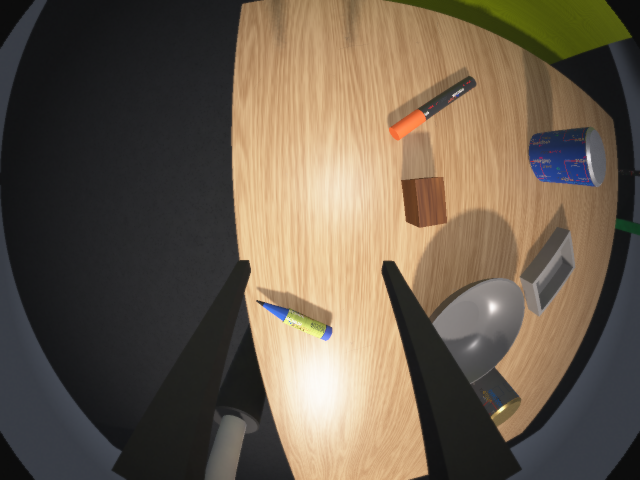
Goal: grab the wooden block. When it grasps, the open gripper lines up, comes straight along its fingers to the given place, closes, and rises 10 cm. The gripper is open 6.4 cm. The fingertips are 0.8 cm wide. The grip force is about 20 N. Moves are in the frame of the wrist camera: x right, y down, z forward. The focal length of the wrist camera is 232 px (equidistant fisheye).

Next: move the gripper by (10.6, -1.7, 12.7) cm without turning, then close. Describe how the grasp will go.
The fingers miss it, and close on air.

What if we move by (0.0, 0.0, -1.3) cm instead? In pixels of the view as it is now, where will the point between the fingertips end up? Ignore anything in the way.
(315, 269)

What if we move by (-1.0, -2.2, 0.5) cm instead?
(296, 220)

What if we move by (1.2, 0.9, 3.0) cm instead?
(337, 275)

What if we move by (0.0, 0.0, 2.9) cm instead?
(317, 260)

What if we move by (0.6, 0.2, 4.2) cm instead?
(326, 261)

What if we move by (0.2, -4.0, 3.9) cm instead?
(320, 196)

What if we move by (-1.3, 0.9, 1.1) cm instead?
(291, 280)

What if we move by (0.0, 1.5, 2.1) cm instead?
(316, 288)
